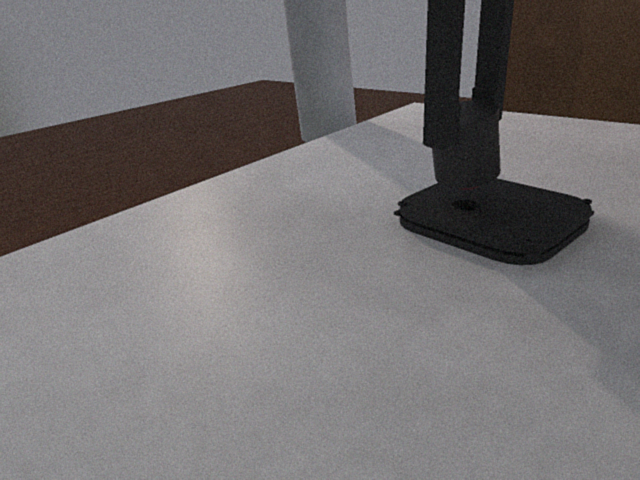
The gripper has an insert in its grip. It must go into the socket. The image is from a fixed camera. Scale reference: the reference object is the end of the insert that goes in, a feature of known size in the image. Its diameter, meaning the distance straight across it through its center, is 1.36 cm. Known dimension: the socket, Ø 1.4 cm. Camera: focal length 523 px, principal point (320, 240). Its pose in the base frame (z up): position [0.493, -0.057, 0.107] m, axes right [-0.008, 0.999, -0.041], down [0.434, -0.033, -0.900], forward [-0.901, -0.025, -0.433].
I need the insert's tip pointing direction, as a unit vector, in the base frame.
[-0.09, 0.17, -0.98]
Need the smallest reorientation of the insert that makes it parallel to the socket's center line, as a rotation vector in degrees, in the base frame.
[-10, -5, 0]
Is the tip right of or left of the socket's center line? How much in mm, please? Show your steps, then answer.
Tip at (468, 184), socket at (466, 205)
Gap along the axis ≈ 10.5 mm
Pushed straight in, it lands at (466, 205)
Its miss has a component of 0.1 px left
Scale that way ≈ 2.14 px/mm
Offset = 0.1 / 2.14 = 0.0 mm
Answer: 0.0 mm
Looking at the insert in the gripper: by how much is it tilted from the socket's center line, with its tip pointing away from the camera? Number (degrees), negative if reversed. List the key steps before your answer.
If it were straight, the insert would be seen about 70° from end-on
It's seen about 63° from end-on
Its top leans 70 - 63 = 7° toward the camera, so its tip points away from the camera
Answer: +7
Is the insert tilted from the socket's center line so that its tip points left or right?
right
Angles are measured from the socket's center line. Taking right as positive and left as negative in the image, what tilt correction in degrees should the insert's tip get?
-8°
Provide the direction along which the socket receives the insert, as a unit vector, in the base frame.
[0.00, 0.00, -1.00]
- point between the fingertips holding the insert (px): (464, 134)
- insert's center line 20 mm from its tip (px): (465, 145)
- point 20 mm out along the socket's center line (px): (469, 165)
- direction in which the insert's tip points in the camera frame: [0.21, 0.84, 0.50]
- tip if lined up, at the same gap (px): (468, 184)
